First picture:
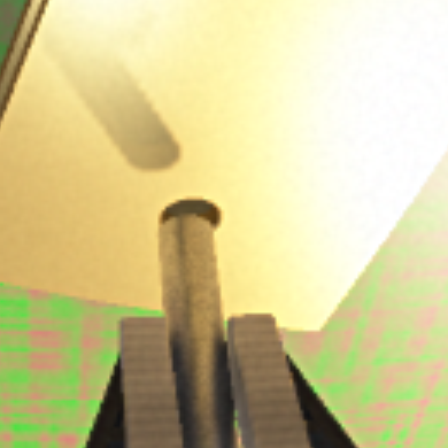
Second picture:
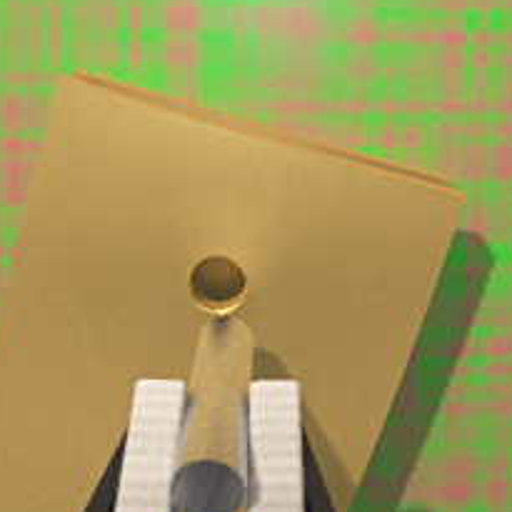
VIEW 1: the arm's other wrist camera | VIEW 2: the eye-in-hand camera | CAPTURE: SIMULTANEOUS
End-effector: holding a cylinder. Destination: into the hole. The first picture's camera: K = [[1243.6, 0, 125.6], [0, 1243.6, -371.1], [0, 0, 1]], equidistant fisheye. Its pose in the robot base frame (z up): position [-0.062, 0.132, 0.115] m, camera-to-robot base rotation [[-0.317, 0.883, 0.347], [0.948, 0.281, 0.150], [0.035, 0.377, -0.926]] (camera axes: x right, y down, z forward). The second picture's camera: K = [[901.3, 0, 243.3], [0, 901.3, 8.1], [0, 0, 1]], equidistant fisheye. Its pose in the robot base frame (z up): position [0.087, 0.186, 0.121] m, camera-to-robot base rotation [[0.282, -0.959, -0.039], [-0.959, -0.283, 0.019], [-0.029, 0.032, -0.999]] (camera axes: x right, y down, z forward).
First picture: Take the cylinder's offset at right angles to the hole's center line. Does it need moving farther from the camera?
Yes.

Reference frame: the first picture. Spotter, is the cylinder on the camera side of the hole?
Yes

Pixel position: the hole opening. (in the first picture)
[190, 218]

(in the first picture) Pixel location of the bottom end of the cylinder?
[185, 232]

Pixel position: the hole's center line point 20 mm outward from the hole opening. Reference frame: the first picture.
[203, 347]

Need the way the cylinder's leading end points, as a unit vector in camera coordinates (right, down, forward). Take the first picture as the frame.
[-0.04, -0.38, 0.93]

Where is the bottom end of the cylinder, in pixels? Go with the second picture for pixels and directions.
[226, 341]

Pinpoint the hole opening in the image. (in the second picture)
[217, 284]

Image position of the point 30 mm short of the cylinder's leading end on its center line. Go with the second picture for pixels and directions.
[210, 466]

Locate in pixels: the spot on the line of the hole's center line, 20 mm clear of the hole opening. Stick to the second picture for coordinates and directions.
[206, 346]

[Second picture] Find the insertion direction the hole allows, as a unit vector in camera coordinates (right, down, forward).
[0.03, -0.03, 1.00]

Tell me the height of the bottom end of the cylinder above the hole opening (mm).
6.6 mm

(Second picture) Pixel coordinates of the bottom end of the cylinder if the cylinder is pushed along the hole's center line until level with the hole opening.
[228, 321]

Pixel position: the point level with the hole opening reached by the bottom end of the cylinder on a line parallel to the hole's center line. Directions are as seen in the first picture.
[181, 192]
